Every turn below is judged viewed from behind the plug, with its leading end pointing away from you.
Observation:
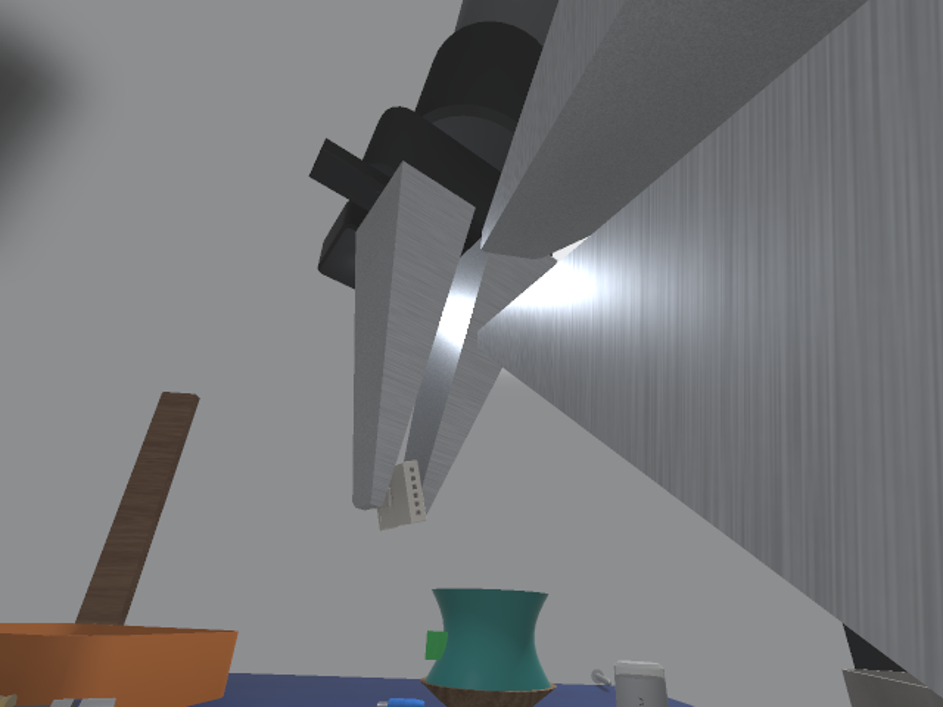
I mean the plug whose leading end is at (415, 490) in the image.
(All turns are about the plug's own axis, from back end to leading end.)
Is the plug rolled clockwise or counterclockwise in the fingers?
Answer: Clockwise
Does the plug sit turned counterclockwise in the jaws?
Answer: No
